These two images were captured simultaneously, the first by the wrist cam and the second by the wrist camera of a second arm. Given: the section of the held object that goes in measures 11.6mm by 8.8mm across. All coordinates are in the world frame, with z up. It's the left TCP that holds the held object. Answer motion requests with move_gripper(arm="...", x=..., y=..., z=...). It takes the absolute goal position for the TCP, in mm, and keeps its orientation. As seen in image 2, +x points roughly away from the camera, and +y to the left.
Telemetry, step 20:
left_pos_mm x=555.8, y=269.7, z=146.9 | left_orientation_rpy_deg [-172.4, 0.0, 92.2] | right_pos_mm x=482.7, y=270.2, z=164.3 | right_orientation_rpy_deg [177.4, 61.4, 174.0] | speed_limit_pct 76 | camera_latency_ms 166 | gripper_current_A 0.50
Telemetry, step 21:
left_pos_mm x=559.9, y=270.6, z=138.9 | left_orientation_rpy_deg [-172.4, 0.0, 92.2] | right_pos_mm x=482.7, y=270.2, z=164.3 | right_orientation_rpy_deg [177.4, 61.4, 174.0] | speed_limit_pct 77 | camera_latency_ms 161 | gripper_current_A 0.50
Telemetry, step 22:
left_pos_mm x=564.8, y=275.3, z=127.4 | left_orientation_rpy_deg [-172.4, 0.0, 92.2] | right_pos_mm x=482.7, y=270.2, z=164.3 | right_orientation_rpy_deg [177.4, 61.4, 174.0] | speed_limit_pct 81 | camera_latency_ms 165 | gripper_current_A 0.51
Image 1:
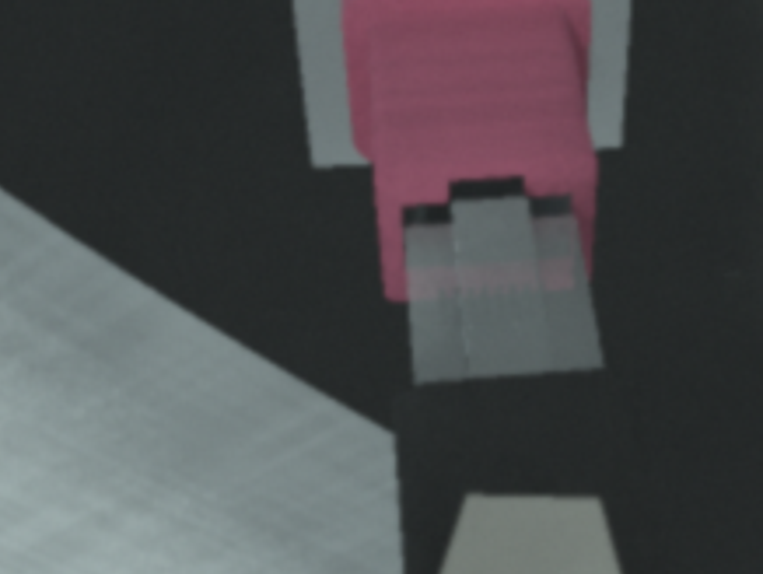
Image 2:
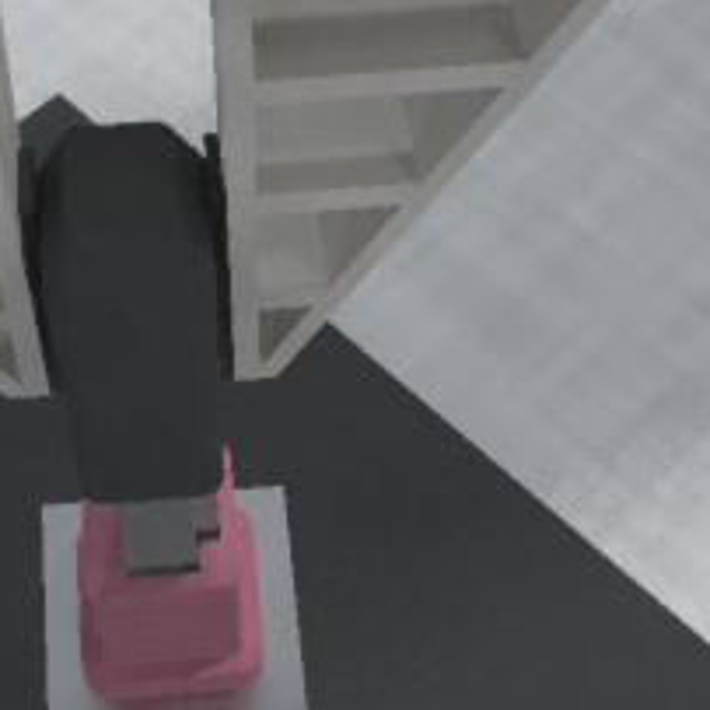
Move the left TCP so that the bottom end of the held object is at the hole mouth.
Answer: move_gripper(arm="left", x=564.8, y=275.3, z=125.6)
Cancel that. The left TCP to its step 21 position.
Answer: move_gripper(arm="left", x=559.9, y=270.6, z=138.9)
